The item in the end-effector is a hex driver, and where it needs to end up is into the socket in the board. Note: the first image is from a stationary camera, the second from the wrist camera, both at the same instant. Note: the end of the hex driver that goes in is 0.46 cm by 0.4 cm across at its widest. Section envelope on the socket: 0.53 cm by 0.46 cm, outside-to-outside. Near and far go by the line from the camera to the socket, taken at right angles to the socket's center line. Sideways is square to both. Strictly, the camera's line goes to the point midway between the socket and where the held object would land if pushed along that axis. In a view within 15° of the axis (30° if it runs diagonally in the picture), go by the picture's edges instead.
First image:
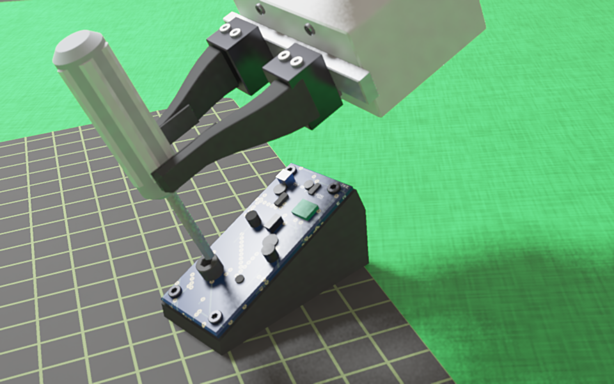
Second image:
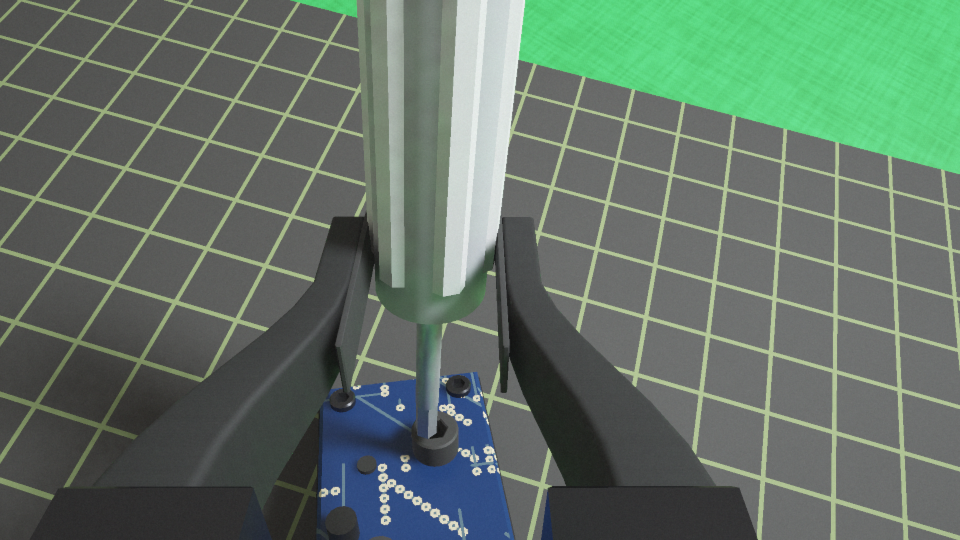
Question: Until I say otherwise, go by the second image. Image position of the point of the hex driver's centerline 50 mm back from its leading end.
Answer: (432, 246)
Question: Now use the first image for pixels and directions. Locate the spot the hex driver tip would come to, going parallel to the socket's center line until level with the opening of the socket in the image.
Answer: (212, 259)
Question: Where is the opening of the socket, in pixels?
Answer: (206, 261)
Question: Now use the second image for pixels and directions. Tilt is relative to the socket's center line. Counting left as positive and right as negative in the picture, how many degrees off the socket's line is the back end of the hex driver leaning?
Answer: -3.3°
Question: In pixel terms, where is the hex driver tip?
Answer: (426, 430)
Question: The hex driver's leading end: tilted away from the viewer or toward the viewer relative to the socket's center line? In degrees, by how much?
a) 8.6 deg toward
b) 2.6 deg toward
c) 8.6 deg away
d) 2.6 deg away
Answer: d
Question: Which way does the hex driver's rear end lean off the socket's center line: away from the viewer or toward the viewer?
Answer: Toward
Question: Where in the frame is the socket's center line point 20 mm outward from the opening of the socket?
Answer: (431, 364)
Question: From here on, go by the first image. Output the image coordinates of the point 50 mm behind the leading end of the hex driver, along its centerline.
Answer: (152, 165)
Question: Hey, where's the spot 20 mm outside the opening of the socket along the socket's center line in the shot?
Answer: (184, 230)
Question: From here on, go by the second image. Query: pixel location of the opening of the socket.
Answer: (434, 428)
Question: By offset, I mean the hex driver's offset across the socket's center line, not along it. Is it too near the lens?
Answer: Yes
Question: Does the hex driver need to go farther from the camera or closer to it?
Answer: Farther from the camera, by 2 mm.
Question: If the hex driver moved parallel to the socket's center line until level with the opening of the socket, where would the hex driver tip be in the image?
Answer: (426, 437)
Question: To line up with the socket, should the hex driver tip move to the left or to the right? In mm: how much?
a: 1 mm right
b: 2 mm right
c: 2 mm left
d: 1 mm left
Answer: b
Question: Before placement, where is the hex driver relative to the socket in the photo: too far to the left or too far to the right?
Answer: It's too far to the left.
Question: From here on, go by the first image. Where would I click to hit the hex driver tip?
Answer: (210, 256)
